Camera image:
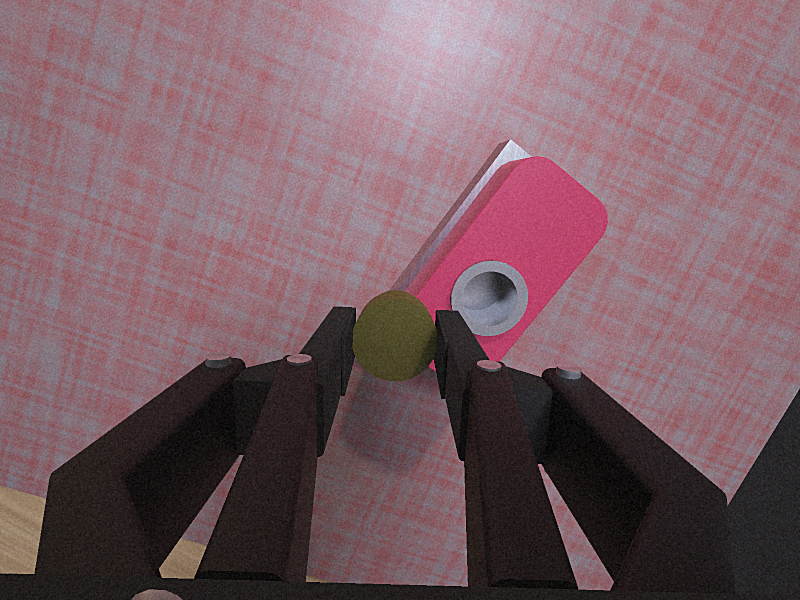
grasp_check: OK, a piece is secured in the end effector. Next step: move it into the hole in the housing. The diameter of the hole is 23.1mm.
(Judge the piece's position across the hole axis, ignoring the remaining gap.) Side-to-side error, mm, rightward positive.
-40 mm
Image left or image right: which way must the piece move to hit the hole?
Image right
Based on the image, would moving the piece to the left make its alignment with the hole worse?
Yes
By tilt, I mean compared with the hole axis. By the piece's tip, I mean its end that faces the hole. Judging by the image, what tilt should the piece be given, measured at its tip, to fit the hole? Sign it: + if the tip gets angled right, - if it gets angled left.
-2.0°
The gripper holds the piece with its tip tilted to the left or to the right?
The tip is tilted to the right.
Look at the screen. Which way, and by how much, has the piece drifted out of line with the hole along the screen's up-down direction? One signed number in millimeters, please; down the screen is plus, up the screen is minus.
-3 mm
